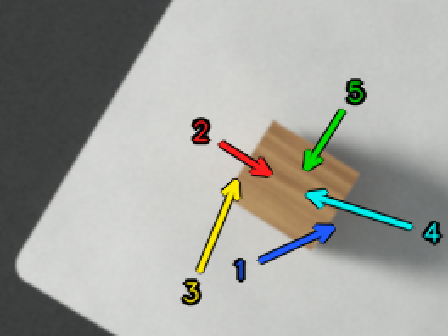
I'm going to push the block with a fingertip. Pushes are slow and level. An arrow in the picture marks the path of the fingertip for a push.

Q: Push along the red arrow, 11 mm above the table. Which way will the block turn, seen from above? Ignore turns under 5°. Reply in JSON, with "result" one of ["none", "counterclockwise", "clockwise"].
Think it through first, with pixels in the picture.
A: The push goes from [221, 144] to [268, 173].
In the picture, it goes mostly right.
The center of mass is at [292, 187].
The push's line passes through the center of mass.
Pushing right, through the center of mass, slides it with almost no turn.
Answer: {"result": "none"}
